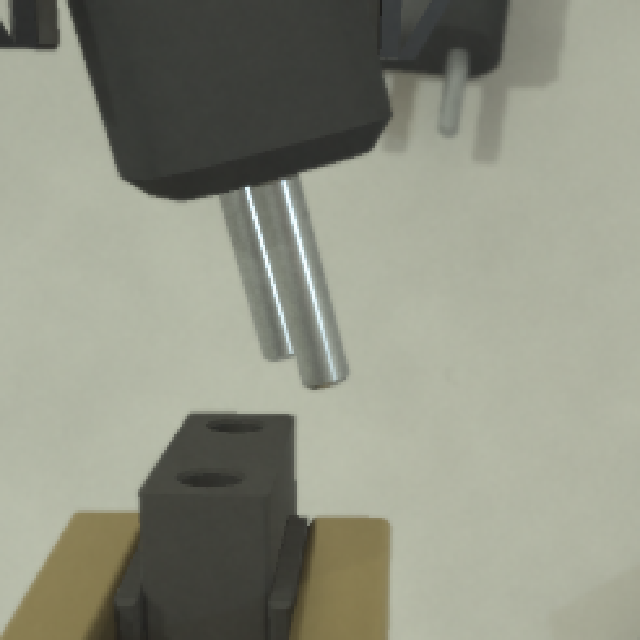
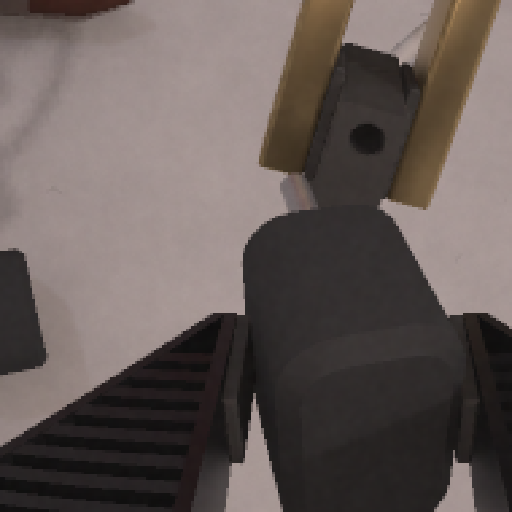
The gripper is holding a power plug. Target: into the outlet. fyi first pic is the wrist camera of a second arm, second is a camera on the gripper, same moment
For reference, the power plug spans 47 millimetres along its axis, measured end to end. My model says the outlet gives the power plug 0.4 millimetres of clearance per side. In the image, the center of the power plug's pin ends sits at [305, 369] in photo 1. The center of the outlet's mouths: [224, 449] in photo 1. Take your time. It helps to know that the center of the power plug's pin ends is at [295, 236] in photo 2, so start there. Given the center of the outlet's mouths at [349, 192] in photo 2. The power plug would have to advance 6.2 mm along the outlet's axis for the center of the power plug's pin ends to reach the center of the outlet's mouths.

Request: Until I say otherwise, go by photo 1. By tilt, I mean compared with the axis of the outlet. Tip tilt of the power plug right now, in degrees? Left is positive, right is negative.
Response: -15°
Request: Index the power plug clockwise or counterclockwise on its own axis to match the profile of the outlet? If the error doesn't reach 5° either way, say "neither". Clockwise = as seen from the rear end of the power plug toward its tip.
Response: Clockwise
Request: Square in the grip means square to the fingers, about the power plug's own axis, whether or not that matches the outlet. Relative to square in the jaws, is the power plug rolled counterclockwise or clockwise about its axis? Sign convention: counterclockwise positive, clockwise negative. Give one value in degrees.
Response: 0
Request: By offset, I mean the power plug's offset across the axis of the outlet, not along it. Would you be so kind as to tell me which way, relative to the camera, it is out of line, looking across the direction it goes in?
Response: Away from the camera
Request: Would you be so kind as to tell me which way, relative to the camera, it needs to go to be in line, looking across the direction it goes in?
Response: Toward the camera
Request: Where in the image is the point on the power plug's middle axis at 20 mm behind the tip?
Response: [247, 152]
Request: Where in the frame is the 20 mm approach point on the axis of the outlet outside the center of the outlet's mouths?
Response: [219, 223]
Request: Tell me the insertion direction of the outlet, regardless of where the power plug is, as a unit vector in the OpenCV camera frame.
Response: [-0.02, 0.93, 0.36]
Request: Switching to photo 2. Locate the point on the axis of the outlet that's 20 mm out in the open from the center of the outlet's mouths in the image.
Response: [349, 258]
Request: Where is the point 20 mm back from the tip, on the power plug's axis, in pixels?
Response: [323, 316]
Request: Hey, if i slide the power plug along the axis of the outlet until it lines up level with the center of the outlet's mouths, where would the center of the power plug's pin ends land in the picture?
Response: [297, 217]
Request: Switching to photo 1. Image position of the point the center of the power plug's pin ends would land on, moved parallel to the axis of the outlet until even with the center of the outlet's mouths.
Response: [305, 433]
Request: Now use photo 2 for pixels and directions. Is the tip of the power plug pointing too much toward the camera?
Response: Yes
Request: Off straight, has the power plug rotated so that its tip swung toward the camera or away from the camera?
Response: Toward the camera
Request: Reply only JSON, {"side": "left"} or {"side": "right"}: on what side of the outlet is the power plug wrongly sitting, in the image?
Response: {"side": "left"}
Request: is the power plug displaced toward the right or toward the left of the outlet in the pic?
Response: toward the left
